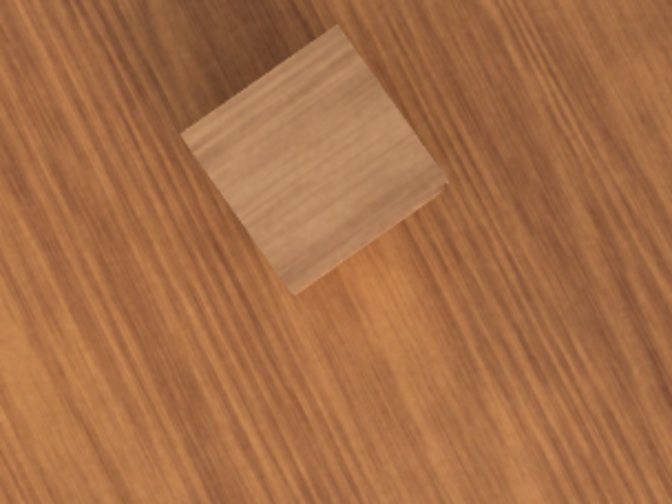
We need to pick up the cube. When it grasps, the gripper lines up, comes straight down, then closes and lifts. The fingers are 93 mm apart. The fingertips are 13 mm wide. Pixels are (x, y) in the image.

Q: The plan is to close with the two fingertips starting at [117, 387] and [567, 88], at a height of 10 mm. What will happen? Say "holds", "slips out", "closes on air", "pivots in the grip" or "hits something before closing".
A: holds
